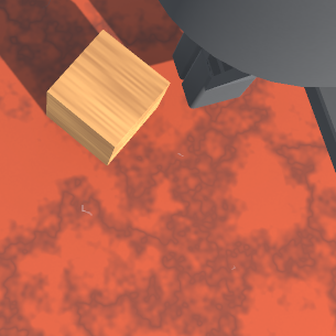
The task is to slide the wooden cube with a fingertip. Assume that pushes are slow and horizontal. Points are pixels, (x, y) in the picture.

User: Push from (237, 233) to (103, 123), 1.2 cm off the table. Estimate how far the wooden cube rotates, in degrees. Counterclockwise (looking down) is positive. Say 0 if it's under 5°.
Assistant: -34

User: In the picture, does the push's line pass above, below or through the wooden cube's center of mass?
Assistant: Below it

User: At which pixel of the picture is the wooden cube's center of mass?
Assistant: (105, 99)
